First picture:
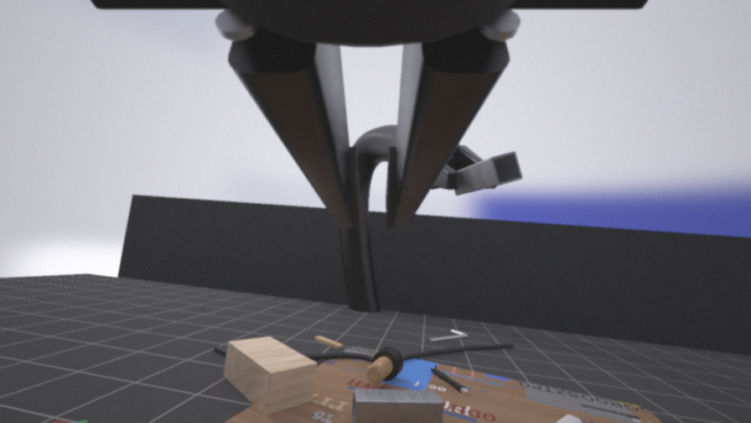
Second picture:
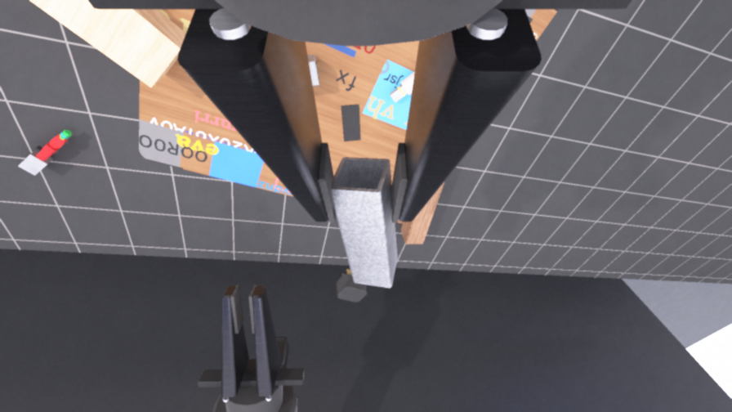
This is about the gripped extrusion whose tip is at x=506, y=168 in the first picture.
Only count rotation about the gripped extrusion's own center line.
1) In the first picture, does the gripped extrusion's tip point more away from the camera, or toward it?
toward

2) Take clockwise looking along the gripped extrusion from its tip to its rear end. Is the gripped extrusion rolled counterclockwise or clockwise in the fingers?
counterclockwise

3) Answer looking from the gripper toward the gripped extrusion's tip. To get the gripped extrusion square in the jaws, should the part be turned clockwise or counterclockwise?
counterclockwise
